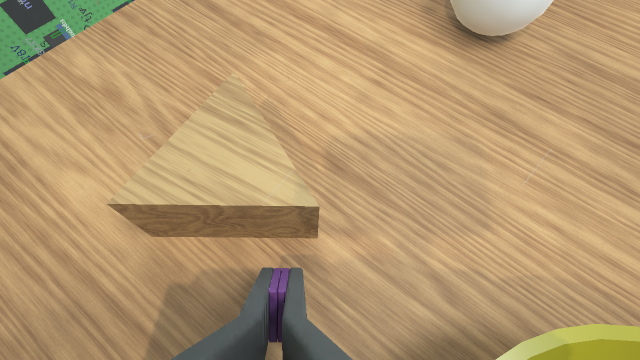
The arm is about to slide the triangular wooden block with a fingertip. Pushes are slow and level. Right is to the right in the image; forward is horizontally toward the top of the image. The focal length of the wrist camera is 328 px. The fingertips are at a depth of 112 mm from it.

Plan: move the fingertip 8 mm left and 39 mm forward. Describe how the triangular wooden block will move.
It slides, and turns counterclockwise by about 25° (seen from above).
